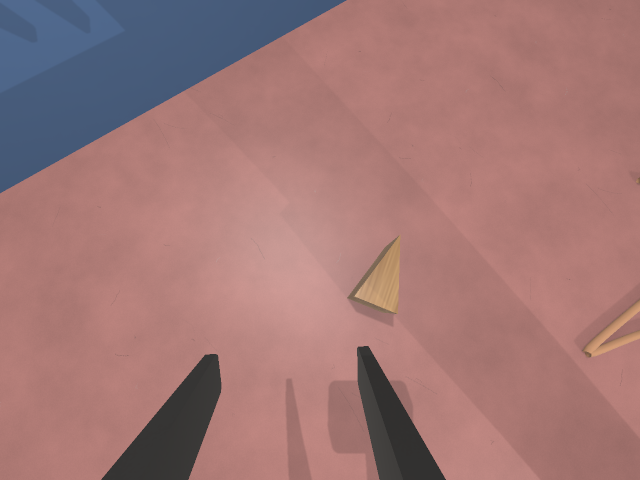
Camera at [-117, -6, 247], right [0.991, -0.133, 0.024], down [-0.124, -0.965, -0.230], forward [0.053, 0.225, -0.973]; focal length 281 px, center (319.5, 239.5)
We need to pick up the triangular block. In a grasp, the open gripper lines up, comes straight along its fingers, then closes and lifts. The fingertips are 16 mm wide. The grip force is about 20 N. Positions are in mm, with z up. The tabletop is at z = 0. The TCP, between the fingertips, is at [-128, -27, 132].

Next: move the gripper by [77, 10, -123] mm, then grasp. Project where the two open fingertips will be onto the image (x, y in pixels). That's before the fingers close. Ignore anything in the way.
[361, 310] and [423, 307]

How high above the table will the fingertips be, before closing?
8 mm

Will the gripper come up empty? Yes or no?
Yes

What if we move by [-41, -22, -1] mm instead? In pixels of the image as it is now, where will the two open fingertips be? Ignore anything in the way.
[105, 453] and [253, 444]

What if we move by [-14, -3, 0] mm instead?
[181, 384] and [321, 376]

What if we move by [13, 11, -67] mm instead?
[275, 325] and [359, 321]

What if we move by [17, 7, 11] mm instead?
[258, 347] and [406, 340]

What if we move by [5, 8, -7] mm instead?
[237, 342] and [363, 336]

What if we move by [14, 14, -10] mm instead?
[258, 325] and [379, 319]

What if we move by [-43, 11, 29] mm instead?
[24, 375] and [215, 365]

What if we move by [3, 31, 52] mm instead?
[151, 272] and [384, 263]
